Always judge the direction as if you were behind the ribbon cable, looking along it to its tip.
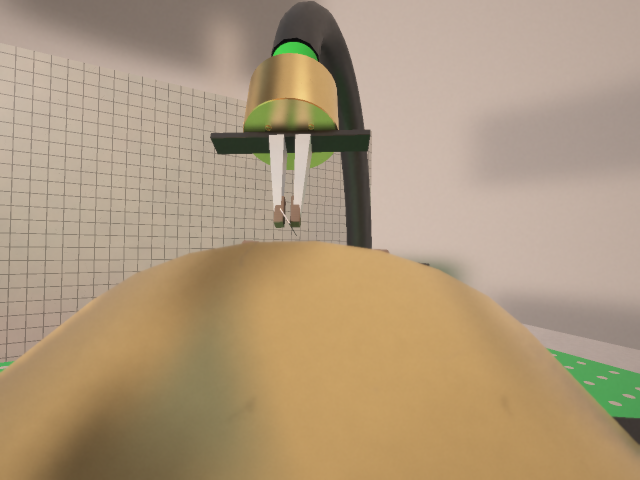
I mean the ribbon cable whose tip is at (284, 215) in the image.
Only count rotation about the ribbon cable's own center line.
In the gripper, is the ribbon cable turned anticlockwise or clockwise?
clockwise
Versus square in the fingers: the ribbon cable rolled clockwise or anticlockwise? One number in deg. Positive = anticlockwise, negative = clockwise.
-32
